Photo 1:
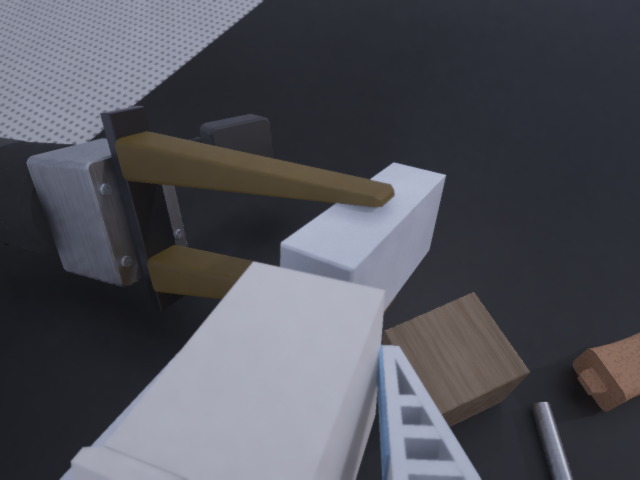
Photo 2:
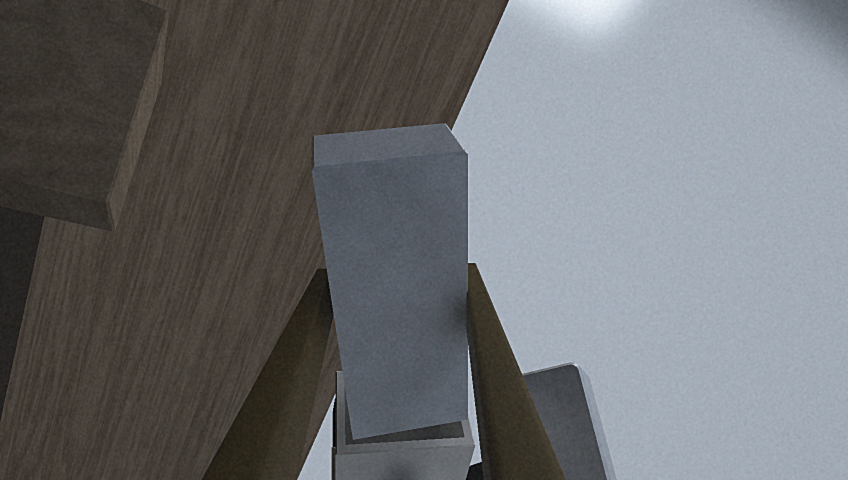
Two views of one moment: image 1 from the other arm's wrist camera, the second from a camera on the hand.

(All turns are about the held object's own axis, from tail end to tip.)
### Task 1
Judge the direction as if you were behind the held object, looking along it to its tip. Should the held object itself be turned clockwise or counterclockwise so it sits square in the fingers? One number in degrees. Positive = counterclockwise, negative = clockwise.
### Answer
-10

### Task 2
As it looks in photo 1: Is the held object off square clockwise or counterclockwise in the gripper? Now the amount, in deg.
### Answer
Clockwise, 10°

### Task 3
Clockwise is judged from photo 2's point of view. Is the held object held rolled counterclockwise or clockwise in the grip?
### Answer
Counterclockwise
